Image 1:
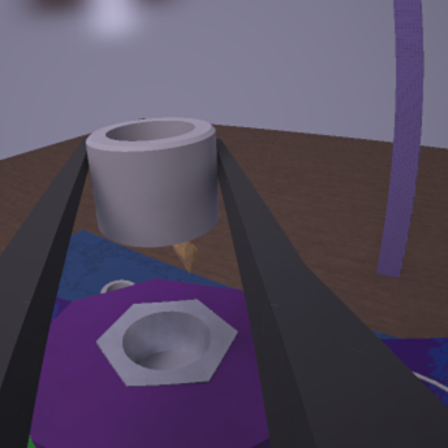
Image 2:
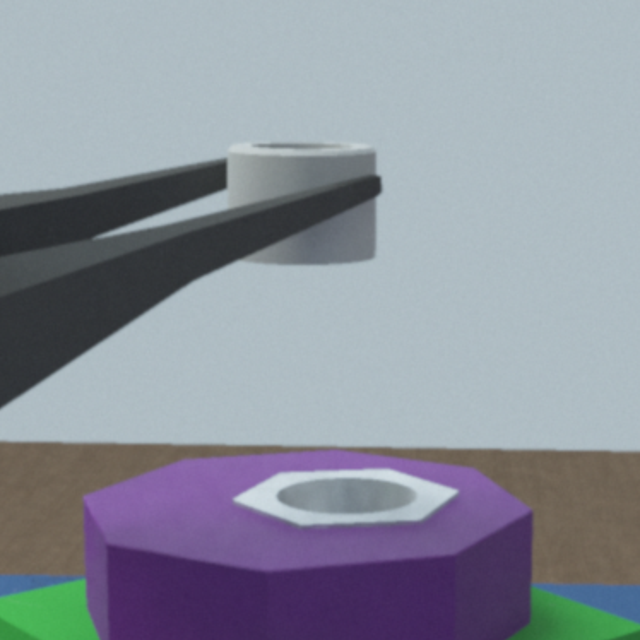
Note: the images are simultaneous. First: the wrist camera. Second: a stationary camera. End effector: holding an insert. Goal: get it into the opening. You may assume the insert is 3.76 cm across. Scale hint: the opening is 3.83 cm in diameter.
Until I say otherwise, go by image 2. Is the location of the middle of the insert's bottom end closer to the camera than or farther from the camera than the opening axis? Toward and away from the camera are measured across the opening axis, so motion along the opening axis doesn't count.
closer
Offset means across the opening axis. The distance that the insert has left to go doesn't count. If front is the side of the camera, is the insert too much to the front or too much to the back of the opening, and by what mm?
Too much to the front, 11.6 mm.
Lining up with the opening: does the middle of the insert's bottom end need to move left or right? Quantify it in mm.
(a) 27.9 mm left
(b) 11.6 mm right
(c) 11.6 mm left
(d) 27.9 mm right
b
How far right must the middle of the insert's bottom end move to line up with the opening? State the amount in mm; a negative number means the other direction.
11.6
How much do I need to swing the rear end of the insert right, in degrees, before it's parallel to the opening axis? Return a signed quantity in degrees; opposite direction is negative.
0.0
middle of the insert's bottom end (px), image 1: (158, 217)
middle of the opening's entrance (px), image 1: (166, 338)
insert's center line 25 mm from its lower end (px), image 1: (151, 139)
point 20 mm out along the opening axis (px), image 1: (162, 303)
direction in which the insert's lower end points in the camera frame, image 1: [0.09, 0.96, 0.26]
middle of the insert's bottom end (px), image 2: (302, 255)
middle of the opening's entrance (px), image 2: (346, 495)
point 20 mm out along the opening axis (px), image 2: (347, 422)
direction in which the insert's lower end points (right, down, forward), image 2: [-0.01, 0.98, 0.18]
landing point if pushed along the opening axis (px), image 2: (303, 506)
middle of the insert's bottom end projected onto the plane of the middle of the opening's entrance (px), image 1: (173, 364)
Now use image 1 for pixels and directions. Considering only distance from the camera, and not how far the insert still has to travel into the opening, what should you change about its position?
Move it farther from the camera
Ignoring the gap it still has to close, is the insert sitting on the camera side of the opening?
Yes
